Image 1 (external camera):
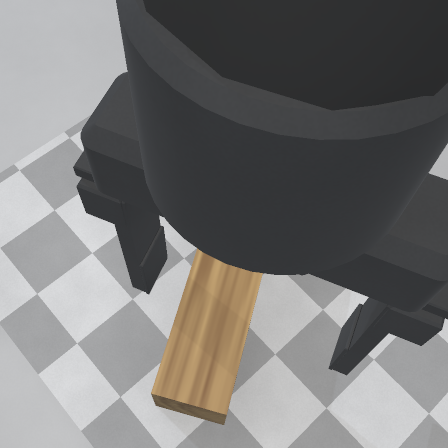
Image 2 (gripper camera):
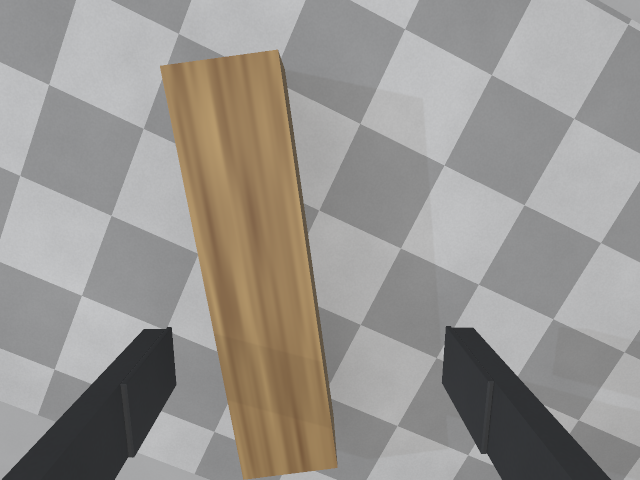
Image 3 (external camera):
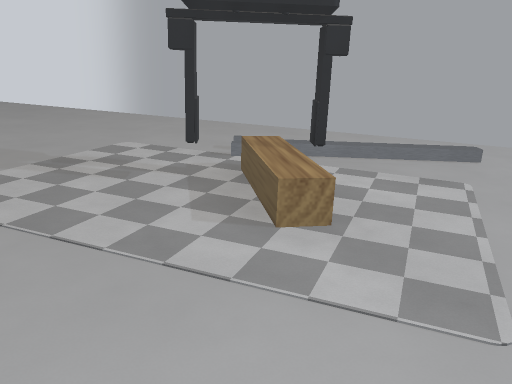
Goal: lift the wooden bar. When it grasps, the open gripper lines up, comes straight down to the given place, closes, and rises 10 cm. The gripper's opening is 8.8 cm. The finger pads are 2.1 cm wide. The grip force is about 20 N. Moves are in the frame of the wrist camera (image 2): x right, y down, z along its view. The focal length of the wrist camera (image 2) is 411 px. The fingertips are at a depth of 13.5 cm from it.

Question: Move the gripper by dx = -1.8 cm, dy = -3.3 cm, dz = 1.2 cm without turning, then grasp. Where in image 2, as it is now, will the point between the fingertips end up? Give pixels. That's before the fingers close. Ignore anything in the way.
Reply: [259, 252]

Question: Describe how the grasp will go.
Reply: It's held firmly, and lifts cleanly.
